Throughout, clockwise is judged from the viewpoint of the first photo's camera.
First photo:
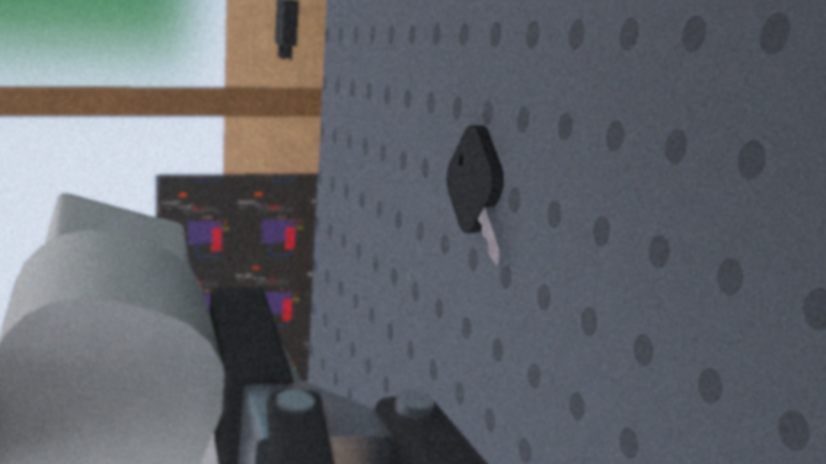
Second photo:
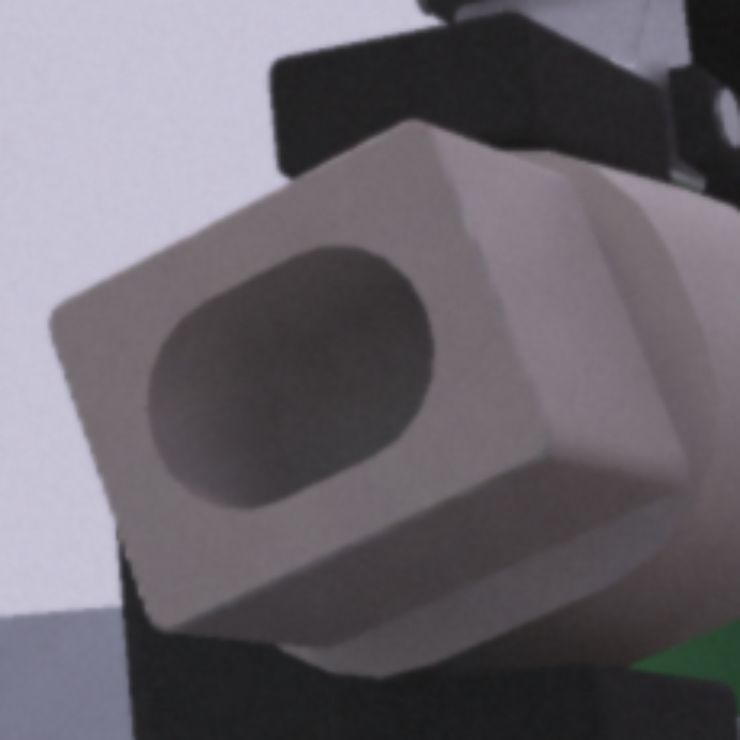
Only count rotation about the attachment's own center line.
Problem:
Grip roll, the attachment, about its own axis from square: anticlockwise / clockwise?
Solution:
Clockwise
